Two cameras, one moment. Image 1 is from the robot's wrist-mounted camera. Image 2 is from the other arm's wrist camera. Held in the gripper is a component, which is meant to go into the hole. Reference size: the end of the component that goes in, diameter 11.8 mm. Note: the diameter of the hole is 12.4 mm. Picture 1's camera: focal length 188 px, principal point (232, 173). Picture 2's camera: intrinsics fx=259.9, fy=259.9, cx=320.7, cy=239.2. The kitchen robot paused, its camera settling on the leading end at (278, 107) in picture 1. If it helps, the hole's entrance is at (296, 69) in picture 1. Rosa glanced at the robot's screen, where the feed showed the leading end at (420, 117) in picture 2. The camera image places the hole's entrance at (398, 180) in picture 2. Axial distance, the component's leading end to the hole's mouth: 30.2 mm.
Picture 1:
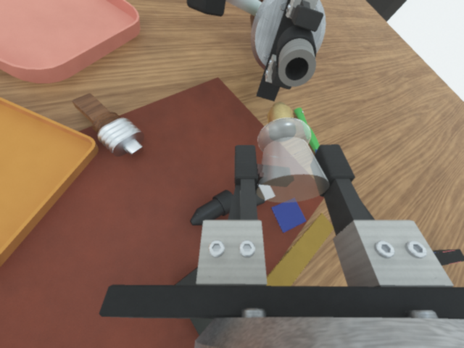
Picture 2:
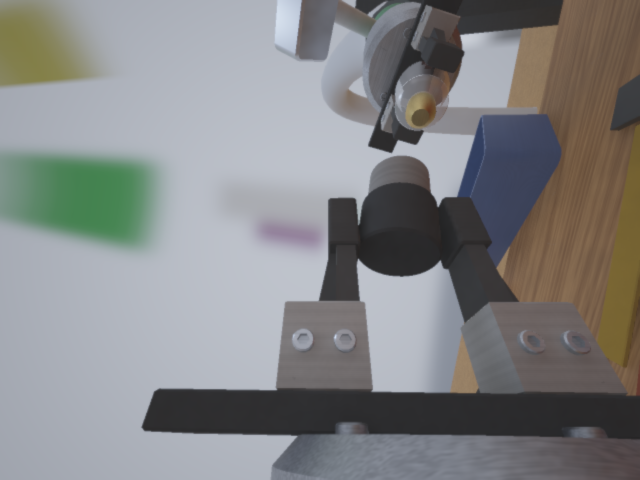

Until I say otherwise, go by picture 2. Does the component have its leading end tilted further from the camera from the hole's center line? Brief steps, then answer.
Leading end at (420, 117)
30 mm back along its center line: (421, 98)
If it were straight, that would be at (418, 85)
The difference has a component of 12.8 px further from the camera
At about 2.21 px/mm, that's 12.8 / 2.21 = 5.8 mm
Its back end leans asin(5.8 / 30) = 11° that way, so its leading end points nearer to the camera
So: No
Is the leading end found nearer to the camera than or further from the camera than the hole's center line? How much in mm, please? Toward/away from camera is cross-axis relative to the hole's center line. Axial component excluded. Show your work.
Picture 2: leading end at (420, 117), hole at (398, 180)
Picture 1: leading end at (278, 107), hole at (296, 69)
Let g be the gap along the axis, d the offset away from picture 2's camera, and s the offset to the right in picture 2
s ≈ 8.0 mm
In picture 2 it looks 23.8 mm out along the axis: 0.63 g - 0.78 d + 0.05 s = 23.8
In picture 1 it looks 14.4 mm out along the axis: 0.43 g + 0.65 d + 0.63 s = 14.4
Solving: g = 30.2 mm, d = -5.6 mm
So: Nearer, 5.6 mm
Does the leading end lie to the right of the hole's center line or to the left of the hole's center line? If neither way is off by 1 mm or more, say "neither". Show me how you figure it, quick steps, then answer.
Leading end at (420, 117), hole at (398, 180)
Gap along the axis ≈ 30.2 mm
Pushed straight in, it lands at (423, 164)
Its miss has a component of 24.9 px to the right
Scale that way ≈ 3.13 px/mm
Offset = 24.9 / 3.13 = 8.0 mm
So: Right
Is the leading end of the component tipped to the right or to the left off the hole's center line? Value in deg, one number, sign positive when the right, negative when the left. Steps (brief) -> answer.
Leading end at (420, 117)
30 mm back along its center line: (421, 98)
If it were straight, that would be at (418, 85)
The difference has a component of 3.3 px to the right
At about 2.31 px/mm, that's 3.3 / 2.31 = 1.4 mm
Its back end leans asin(1.4 / 30) = 3° that way, so its leading end points to the left
So: -3
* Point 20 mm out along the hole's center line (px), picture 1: (298, 88)
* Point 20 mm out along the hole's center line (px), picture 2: (399, 147)
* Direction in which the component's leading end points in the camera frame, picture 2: [-0.29, 0.64, -0.71]
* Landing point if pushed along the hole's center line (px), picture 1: (279, 76)
